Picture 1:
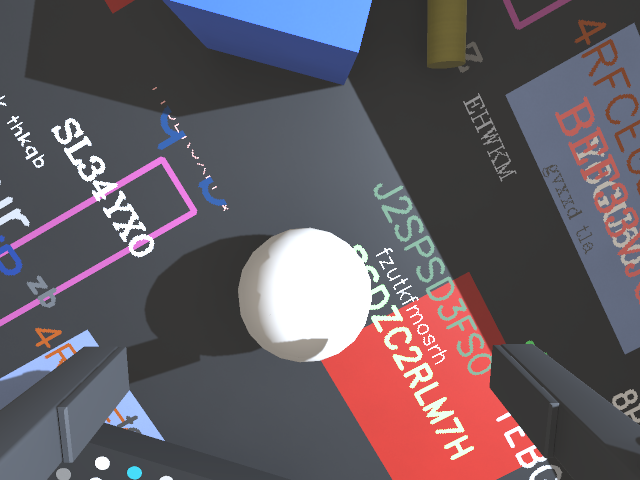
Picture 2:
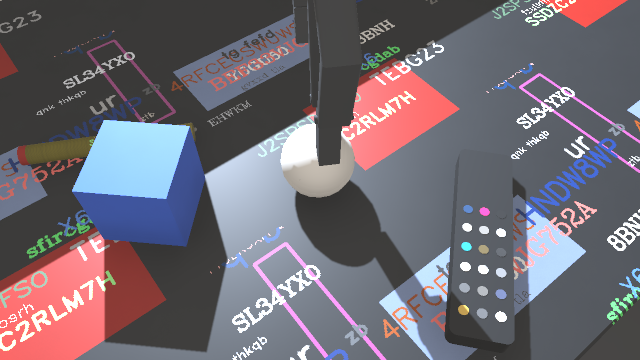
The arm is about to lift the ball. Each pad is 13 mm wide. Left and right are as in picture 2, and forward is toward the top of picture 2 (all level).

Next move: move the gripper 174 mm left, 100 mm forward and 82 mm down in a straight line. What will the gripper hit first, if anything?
The cube
